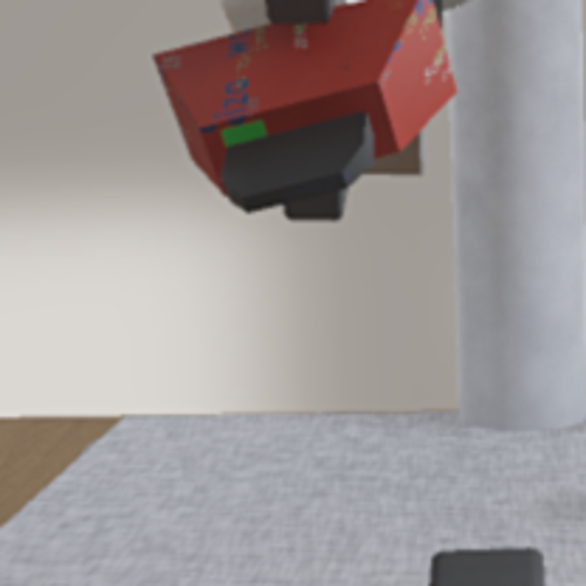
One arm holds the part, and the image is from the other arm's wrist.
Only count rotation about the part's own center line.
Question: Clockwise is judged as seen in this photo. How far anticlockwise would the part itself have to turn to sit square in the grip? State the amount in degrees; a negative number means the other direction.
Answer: -14
